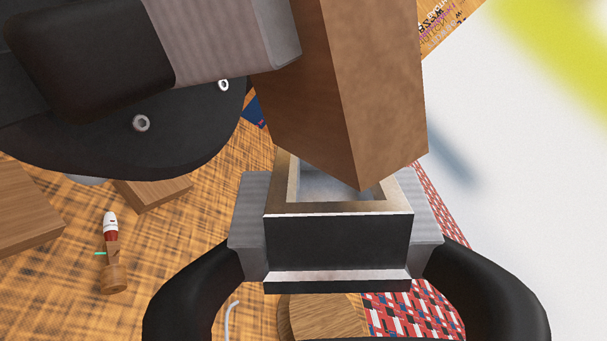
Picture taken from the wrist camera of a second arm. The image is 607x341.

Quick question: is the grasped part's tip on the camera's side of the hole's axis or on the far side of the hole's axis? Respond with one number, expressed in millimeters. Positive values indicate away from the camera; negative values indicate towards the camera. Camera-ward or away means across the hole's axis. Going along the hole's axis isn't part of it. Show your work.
Leading end at (336,147), hole at (329,157)
Gap along the axis ≈ 7.6 mm
Pushed straight in, it lands at (335,174)
Its miss has a component of 16.9 px towards the camera
Scale that way ≈ 1.67 px/mm
Offset = 16.9 / 1.67 = 10.1 mm
Final answer: -10.1

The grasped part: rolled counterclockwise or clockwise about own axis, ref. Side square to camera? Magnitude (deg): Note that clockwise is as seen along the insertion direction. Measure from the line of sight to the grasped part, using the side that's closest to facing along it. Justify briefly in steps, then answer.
Across its leading end, its midline runs from (306,162) to (363,133)
Square to the camera, that would run from (302,155) to (371,138)
So it's rolled about 30° counterclockwise
Final answer: counterclockwise, 30°

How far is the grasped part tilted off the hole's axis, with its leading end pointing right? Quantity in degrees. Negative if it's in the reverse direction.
13

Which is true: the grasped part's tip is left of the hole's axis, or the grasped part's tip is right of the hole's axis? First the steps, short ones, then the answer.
Leading end at (336,147), hole at (329,157)
Gap along the axis ≈ 7.6 mm
Pushed straight in, it lands at (335,174)
Its miss has a component of 6.9 px right
Scale that way ≈ 3.67 px/mm
Offset = 6.9 / 3.67 = 1.9 mm
Final answer: right

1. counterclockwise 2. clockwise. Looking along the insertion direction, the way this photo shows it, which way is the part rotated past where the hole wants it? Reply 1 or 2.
1

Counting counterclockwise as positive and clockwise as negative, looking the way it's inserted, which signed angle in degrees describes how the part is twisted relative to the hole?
30°

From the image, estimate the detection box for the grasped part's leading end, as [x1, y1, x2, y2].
[273, 121, 428, 192]

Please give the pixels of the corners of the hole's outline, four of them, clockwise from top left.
(298,132), (351,130), (376,195), (295,197)

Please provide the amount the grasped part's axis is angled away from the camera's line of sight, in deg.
66°

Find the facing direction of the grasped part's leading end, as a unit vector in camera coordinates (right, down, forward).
[0.26, 0.85, 0.45]

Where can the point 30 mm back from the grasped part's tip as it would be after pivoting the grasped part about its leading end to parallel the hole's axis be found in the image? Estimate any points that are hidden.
(339,9)
